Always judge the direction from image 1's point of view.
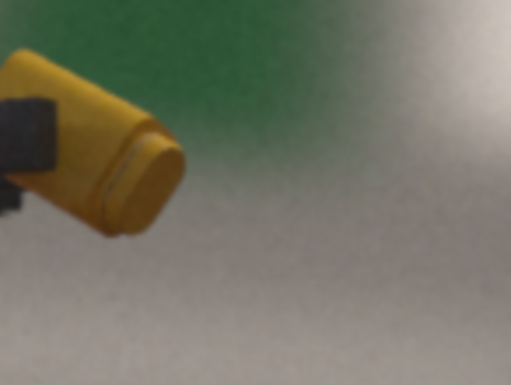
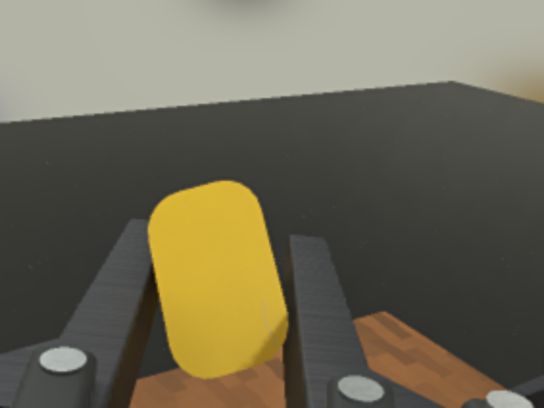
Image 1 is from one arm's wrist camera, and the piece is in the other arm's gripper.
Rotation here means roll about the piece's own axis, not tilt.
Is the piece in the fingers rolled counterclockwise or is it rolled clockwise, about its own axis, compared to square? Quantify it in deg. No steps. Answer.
Clockwise, 20°
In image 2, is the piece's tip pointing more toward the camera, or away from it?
Away
